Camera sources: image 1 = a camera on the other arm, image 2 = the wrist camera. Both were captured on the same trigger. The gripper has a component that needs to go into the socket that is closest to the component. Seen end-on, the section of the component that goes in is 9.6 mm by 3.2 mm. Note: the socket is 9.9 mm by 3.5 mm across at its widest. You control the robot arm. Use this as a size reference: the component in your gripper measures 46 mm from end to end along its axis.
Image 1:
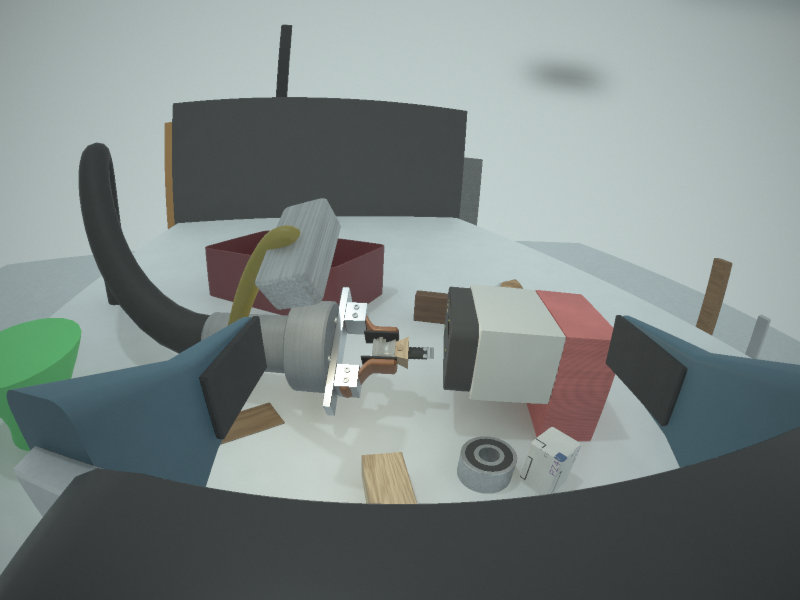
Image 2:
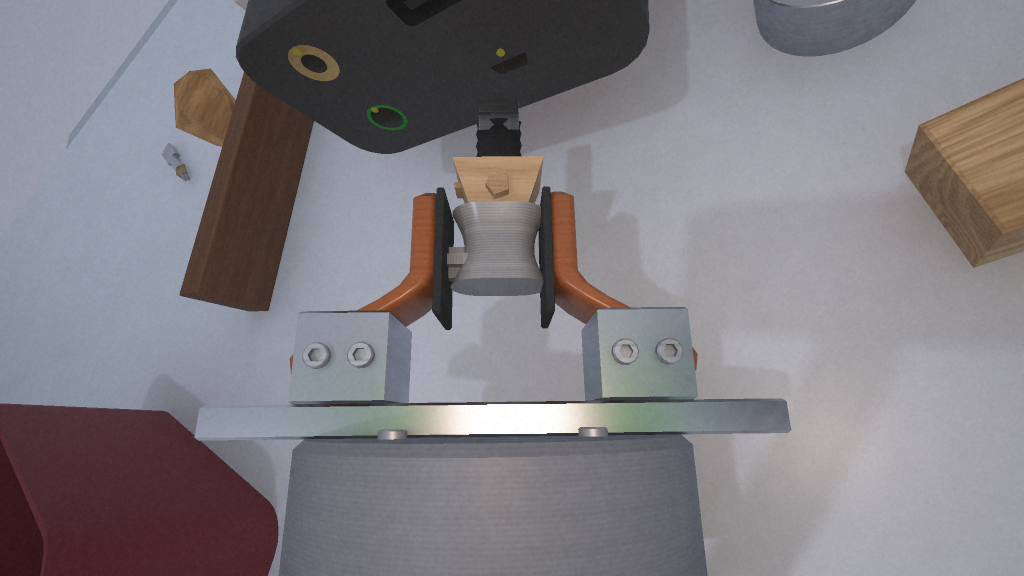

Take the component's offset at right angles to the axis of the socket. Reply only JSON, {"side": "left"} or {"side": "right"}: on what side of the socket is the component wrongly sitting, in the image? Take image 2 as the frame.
{"side": "left"}
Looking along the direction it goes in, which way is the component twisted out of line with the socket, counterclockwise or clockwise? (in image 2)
It's twisted 32° clockwise out of line.
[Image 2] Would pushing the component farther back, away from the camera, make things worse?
Yes
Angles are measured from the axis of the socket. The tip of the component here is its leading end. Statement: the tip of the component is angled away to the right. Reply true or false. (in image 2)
false
